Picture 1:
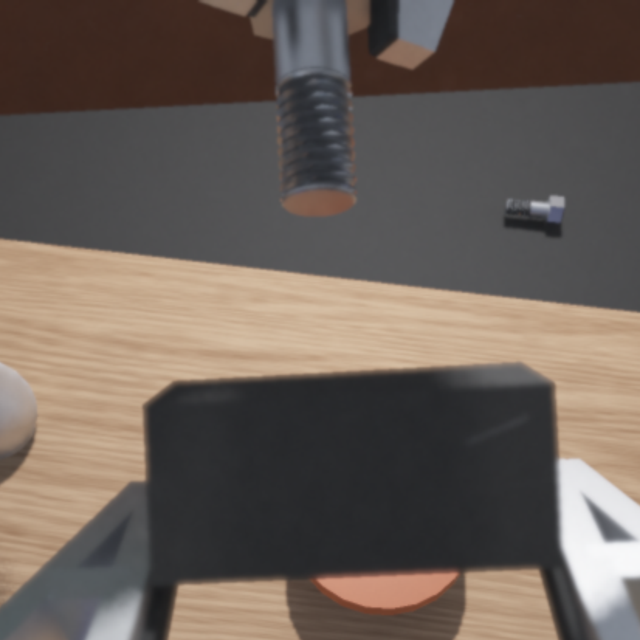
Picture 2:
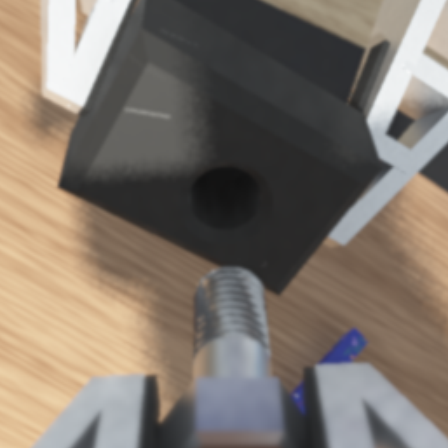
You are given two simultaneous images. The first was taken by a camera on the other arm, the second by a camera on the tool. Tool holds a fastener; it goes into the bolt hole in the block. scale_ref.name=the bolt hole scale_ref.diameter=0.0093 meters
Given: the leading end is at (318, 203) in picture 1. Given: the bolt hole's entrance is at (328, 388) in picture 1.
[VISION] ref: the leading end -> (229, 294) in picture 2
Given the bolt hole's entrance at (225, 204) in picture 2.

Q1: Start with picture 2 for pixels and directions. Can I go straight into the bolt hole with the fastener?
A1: Yes. It's lined up and straight, so guide it straight in.
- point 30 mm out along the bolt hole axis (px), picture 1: (313, 98)
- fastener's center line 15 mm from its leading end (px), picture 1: (311, 59)
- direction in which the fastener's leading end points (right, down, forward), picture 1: [0.05, 1.00, -0.02]
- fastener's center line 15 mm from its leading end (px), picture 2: (233, 387)
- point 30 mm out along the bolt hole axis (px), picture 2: (232, 359)
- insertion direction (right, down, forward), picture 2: [0.00, -0.67, 0.74]
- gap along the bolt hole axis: 19.1 mm
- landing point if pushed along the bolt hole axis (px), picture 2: (225, 204)
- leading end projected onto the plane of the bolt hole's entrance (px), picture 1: (328, 388)
